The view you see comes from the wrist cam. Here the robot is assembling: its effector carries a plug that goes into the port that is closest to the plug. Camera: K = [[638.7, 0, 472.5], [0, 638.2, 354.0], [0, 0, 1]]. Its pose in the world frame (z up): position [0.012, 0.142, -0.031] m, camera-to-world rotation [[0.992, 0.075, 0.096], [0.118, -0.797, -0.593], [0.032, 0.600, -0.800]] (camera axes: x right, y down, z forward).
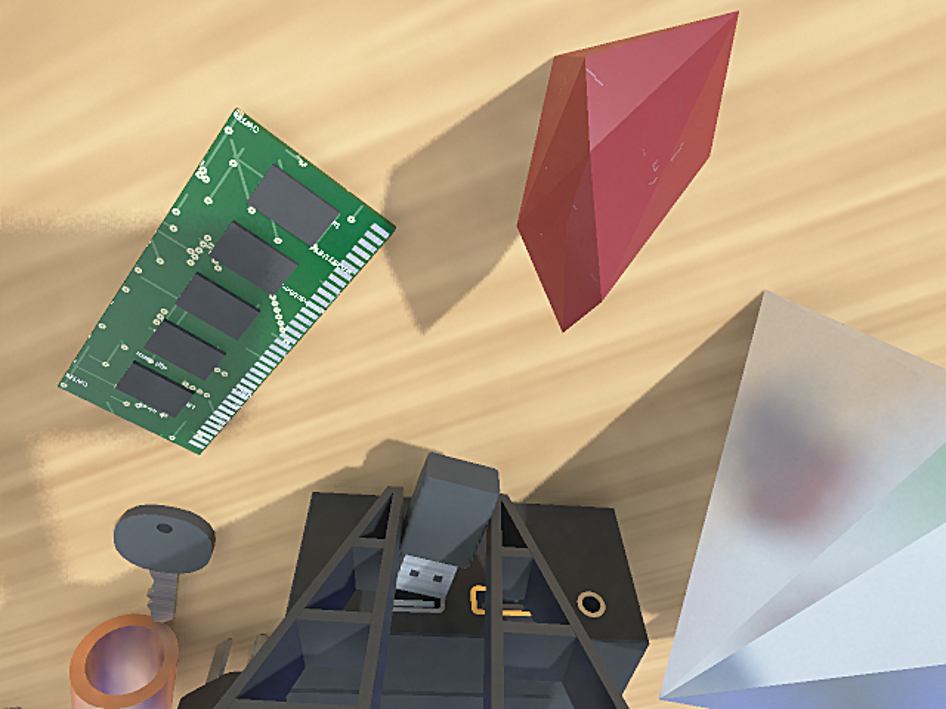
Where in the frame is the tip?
(419, 586)
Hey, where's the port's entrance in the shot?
(412, 597)
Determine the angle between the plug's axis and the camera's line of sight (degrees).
45
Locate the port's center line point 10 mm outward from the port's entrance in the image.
(415, 570)
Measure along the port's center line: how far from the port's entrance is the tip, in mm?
1.6 mm
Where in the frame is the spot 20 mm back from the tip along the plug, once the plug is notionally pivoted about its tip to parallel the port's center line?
(426, 530)
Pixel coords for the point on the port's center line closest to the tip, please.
(412, 593)
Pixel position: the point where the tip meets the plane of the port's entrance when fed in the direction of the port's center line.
(419, 590)
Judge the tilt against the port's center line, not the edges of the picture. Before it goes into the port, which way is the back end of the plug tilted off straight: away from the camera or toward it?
The back end is tilted 11° away from the camera.
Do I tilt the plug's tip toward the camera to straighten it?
No.
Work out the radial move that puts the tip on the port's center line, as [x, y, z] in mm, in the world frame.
[-1.4, 0.0, 1.7]
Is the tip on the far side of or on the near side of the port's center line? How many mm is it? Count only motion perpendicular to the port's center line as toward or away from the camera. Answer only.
1.8 mm to the far side
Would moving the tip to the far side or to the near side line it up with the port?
Near side
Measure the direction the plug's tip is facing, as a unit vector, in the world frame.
[-0.20, -0.96, 0.18]
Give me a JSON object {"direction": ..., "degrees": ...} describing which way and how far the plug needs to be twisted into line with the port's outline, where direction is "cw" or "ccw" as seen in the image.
{"direction": "ccw", "degrees": 3}
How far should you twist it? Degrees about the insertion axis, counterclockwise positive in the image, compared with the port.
+3
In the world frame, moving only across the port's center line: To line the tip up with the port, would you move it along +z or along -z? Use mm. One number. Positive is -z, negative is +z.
-1.7
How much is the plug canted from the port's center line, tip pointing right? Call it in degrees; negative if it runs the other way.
-11
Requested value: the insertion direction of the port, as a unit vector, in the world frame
[0.00, -1.00, 0.00]
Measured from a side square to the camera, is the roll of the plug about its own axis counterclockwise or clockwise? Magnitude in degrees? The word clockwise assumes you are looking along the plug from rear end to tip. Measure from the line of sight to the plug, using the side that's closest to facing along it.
12° counterclockwise
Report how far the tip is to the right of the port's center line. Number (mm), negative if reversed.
1.3
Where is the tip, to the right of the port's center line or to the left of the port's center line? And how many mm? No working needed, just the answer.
1.3 mm right
